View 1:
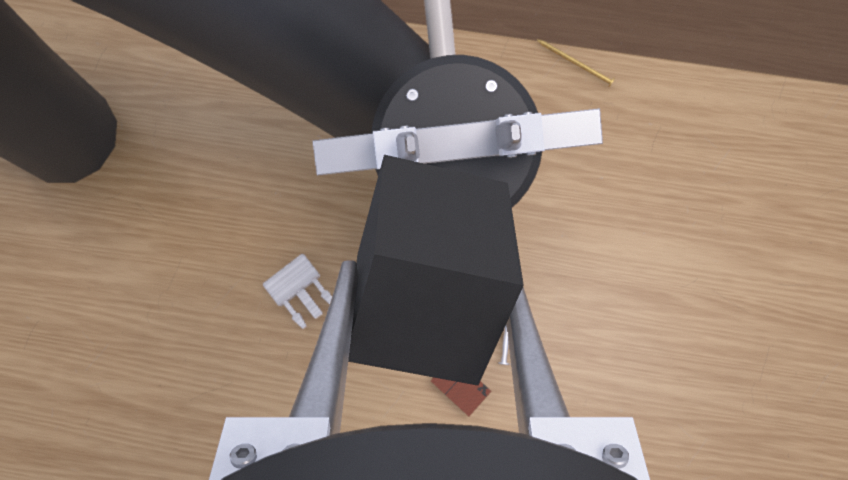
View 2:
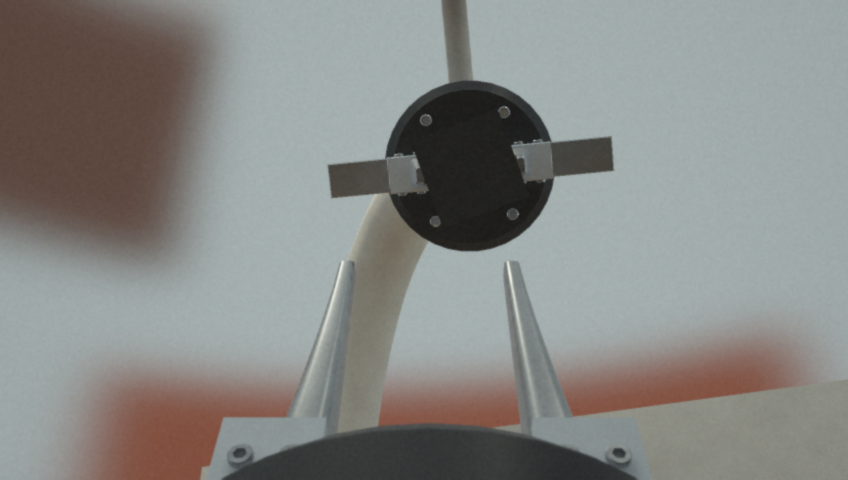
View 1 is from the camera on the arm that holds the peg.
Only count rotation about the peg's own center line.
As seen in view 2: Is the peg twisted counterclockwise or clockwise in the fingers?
counterclockwise

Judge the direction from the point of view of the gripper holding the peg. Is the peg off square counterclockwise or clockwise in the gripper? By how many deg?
clockwise, 15.0°

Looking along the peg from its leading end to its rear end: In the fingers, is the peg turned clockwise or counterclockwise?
counterclockwise

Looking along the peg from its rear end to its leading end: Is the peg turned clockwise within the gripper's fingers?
yes
